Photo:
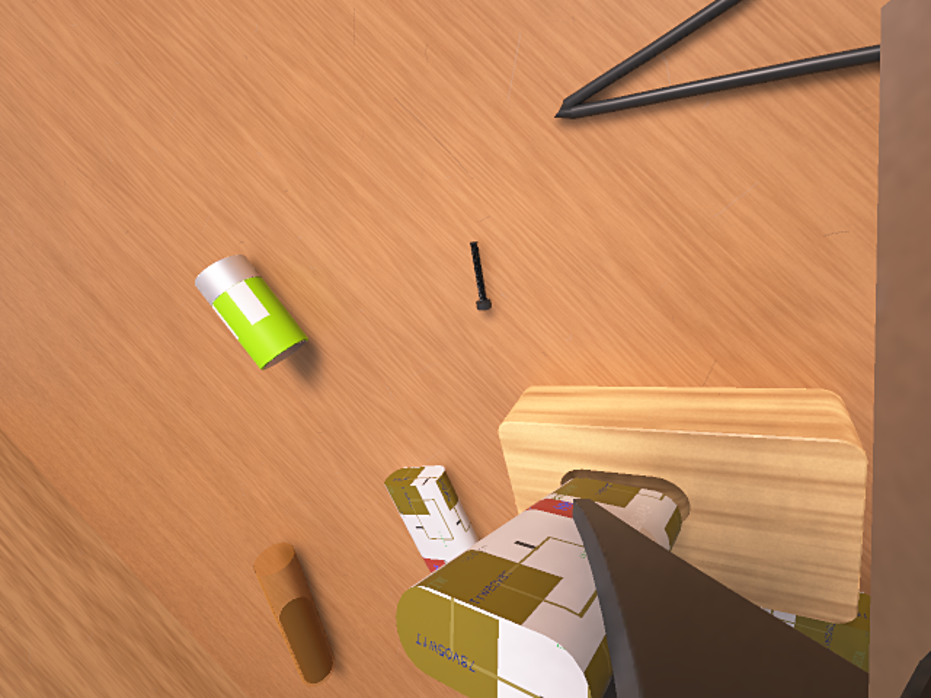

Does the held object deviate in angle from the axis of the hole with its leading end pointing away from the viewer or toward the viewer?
Away

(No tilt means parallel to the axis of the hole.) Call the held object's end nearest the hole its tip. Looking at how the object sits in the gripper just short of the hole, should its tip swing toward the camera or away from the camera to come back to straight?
Its tip should swing 23.0° toward the camera.

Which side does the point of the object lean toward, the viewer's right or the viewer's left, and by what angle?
The viewer's right, 10.0°

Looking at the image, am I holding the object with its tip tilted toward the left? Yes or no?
No

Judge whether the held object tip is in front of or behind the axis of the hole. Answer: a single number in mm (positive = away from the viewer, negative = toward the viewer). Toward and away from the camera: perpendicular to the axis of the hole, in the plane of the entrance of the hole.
-2.5

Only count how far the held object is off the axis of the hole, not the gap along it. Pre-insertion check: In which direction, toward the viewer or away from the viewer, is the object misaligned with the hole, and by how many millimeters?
Toward the viewer, 2.5 mm

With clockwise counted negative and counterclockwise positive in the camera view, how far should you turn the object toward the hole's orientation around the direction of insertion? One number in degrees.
+2.8°

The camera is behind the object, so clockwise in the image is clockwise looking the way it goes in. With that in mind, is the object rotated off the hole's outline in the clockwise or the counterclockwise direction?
It's rotated off in the clockwise direction.
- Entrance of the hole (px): (620, 497)
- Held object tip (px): (617, 508)
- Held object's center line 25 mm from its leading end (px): (591, 536)
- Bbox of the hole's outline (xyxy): [560, 469, 689, 525]
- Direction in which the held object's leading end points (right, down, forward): [0.55, 0.02, 0.83]
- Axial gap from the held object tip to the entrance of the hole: 7.8 mm
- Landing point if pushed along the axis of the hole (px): (622, 491)
